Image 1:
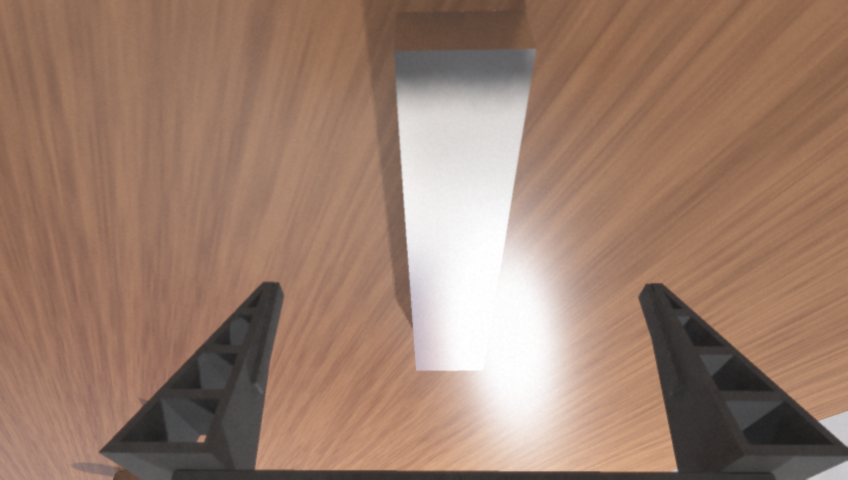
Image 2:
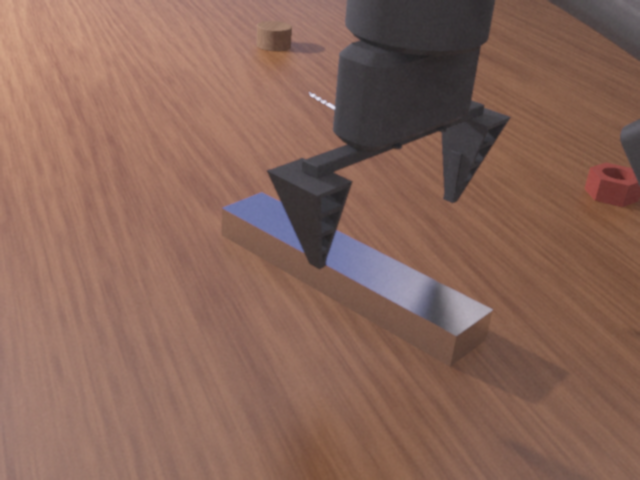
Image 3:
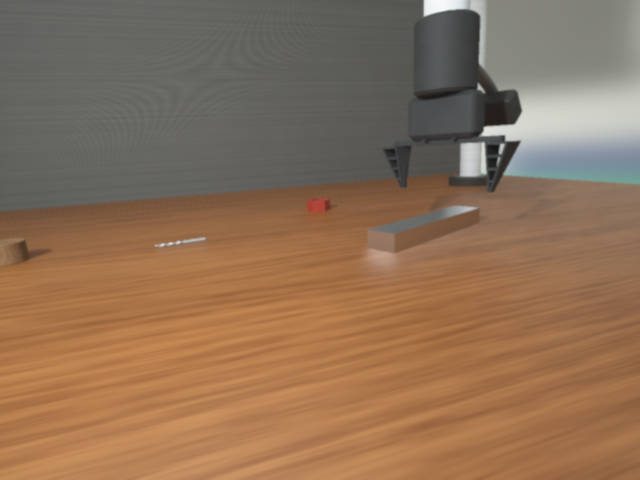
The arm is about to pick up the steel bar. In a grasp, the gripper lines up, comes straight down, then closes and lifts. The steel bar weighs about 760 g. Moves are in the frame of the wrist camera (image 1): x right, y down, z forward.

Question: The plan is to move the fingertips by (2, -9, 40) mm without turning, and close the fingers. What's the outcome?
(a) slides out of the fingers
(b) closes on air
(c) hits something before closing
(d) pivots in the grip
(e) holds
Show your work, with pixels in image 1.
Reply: Open fingertips: (318, 252) and (597, 253)
Their height above the table: 13 mm
Way in: clear.
The fingers overlap it by 6 mm from their tips.
Width at the pads: 32 mm
Once gripped, the pads press on it head-on.
Weight: about 760 g
Center of mass: (453, 247), 2 mm horizontally from the middle of where it's gripped
The pads can hold that.
Answer: e

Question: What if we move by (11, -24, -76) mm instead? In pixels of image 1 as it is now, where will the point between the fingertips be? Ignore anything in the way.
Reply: (594, 157)

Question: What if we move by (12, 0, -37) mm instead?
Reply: (535, 307)

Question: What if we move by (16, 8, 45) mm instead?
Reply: (495, 297)

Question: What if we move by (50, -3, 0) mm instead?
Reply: (642, 279)

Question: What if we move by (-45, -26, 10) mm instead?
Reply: (307, 197)

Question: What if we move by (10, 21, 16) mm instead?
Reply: (489, 352)

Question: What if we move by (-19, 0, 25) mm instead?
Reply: (397, 281)
